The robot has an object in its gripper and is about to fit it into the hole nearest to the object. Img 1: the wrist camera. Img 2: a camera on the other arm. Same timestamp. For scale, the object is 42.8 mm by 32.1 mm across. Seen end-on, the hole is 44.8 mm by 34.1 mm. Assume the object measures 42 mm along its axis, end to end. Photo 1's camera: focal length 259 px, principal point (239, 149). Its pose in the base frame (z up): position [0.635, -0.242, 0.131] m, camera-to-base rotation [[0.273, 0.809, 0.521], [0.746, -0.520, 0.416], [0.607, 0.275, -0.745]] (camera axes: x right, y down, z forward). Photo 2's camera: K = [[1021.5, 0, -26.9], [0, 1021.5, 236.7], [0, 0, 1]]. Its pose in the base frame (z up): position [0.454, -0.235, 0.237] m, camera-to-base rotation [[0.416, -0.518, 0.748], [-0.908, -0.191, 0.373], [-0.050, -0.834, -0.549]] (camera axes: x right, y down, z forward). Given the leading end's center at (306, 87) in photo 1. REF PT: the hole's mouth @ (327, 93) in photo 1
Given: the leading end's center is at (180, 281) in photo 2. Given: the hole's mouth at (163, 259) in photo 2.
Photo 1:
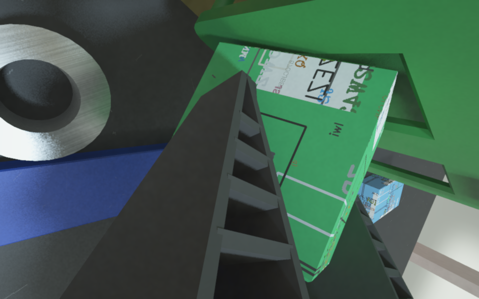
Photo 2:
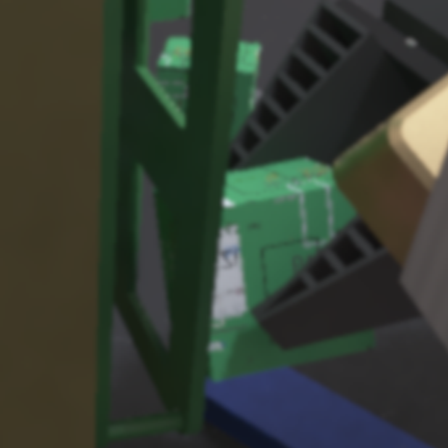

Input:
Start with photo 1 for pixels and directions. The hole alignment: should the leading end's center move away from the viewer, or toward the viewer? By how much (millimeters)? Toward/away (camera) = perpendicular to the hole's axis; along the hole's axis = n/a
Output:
away, 3.8 mm
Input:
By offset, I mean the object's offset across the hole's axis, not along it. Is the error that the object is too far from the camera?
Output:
No
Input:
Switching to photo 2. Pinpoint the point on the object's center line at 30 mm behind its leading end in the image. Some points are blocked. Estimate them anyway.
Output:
(293, 258)
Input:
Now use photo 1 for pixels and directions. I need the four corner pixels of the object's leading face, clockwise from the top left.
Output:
(223, 42), (395, 69), (381, 128), (260, 96)
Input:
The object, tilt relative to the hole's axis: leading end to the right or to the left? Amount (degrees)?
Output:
left, 3°
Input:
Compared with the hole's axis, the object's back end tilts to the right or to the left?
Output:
right
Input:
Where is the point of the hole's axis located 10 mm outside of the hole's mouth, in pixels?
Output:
(312, 123)
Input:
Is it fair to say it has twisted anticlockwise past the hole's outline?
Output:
No
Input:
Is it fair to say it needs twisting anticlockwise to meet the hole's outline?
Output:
Yes
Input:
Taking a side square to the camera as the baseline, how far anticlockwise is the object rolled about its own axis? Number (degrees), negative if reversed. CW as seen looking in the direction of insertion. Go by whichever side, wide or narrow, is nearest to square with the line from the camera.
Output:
+21
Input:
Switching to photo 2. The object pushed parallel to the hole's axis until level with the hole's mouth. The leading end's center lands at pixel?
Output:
(171, 282)
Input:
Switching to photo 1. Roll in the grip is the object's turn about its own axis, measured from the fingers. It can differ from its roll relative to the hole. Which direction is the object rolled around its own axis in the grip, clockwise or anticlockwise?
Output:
clockwise
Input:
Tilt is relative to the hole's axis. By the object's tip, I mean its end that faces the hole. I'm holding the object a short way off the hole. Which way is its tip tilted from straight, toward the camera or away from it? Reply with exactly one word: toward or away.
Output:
away
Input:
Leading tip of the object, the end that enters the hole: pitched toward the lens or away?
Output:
Away
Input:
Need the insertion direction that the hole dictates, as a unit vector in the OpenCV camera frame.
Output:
[0.46, -0.89, 0.05]
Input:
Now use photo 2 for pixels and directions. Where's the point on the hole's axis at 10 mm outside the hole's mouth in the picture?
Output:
(200, 254)
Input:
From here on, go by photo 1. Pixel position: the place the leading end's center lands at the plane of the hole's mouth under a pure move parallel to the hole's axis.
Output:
(309, 80)
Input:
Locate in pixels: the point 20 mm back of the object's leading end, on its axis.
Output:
(277, 151)
